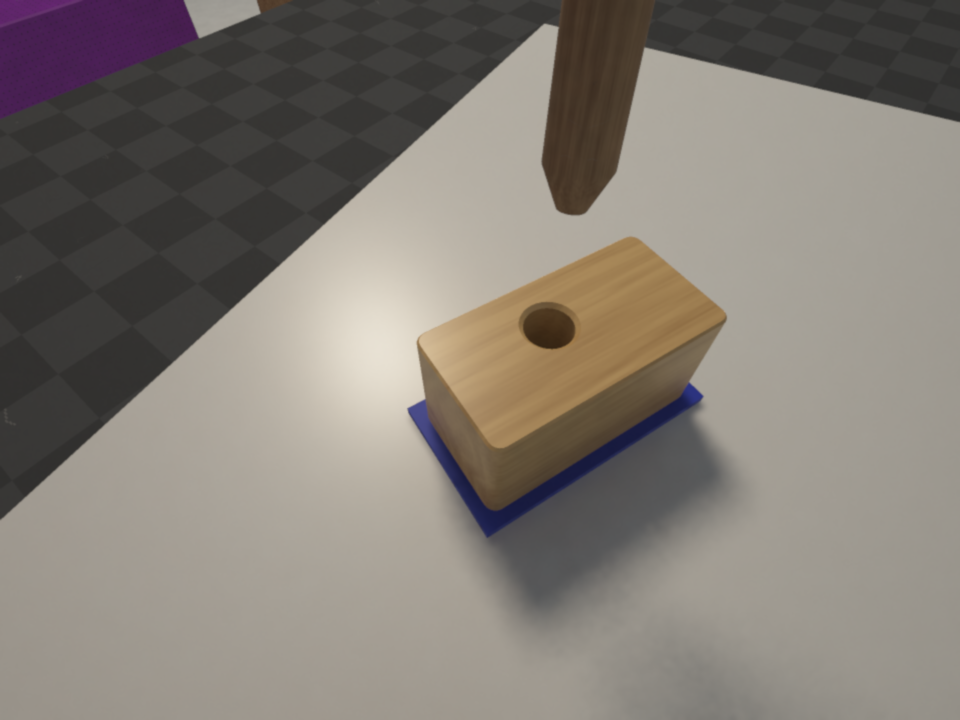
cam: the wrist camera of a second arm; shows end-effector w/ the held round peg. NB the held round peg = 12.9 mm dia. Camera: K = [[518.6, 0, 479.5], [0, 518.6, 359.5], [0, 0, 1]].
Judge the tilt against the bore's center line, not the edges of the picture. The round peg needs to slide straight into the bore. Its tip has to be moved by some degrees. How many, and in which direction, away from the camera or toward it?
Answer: 14.5 degrees, away from the camera.

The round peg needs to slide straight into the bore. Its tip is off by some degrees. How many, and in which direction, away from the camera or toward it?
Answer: 14.5 degrees, toward the camera.

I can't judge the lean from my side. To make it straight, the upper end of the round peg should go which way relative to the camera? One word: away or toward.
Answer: toward

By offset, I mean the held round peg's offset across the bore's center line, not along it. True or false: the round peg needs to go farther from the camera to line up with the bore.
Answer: True

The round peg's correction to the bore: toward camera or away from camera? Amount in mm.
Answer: Away from camera, 6.5 mm.

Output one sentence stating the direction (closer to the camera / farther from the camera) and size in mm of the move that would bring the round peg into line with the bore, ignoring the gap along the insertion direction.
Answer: Move it 6.5 mm farther from the camera.
